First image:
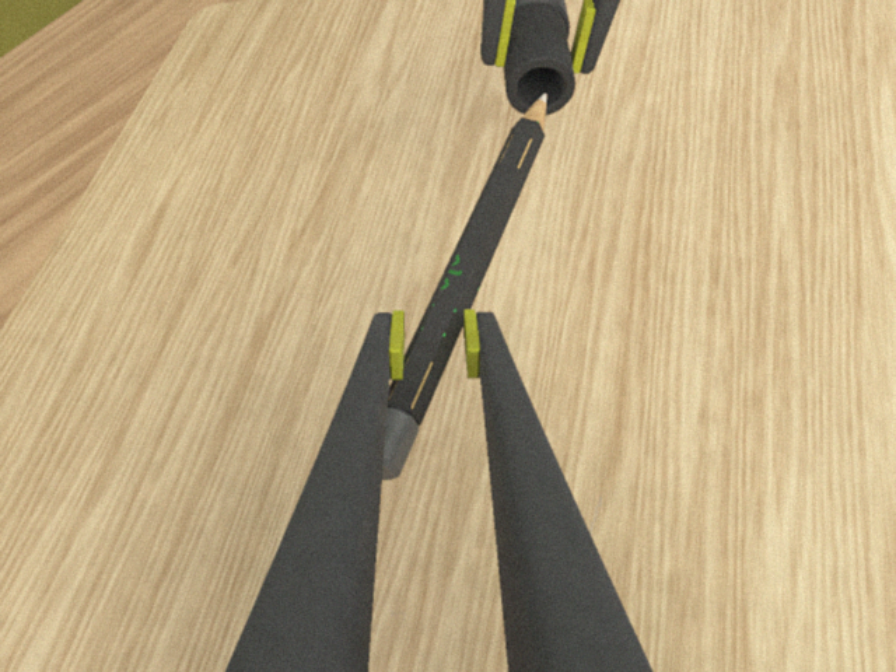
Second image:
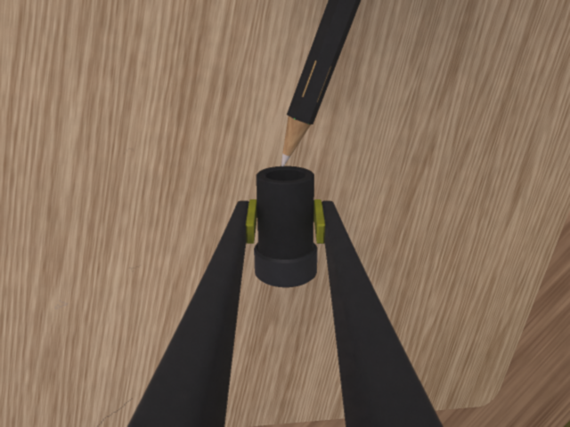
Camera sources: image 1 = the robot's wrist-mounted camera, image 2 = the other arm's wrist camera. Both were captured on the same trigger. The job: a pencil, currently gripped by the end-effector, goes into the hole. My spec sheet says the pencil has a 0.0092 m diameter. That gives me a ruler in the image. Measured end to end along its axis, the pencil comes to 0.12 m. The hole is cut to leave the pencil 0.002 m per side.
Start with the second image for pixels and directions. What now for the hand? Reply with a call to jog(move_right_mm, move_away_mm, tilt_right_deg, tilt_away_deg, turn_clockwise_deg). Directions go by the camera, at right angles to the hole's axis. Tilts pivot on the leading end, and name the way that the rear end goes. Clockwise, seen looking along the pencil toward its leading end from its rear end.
jog(0.9, 0.1, -21, -3, 0)
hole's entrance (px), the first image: [540, 89]
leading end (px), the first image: [544, 95]
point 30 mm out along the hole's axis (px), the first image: [551, 161]
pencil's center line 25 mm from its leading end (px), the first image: [518, 152]
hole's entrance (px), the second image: [285, 173]
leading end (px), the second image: [282, 165]
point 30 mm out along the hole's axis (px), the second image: [284, 80]
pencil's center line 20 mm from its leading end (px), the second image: [304, 108]
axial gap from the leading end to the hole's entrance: 2.8 mm
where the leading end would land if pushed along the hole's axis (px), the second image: [282, 174]
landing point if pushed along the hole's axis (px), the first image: [544, 89]
